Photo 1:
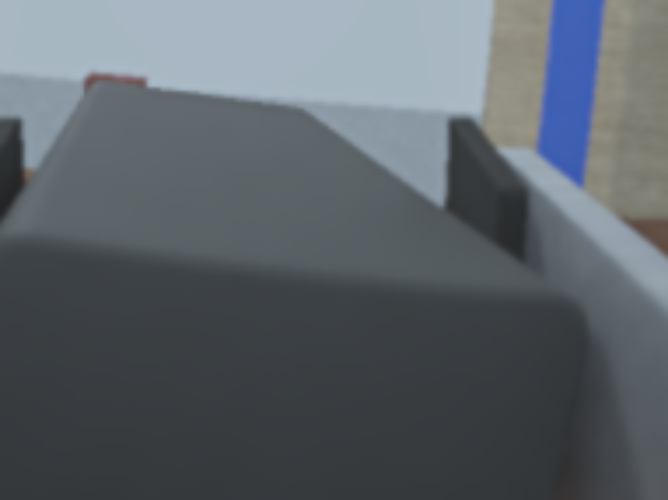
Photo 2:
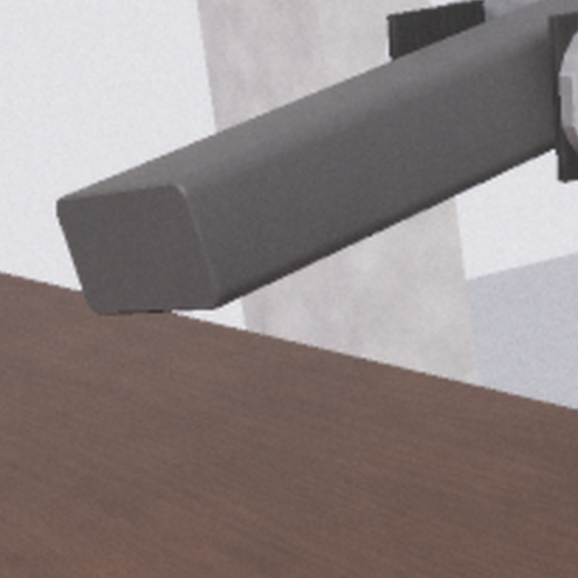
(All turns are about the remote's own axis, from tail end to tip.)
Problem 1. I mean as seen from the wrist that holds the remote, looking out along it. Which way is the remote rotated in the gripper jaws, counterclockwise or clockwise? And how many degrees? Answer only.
clockwise, 8°
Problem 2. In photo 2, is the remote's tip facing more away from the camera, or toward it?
toward
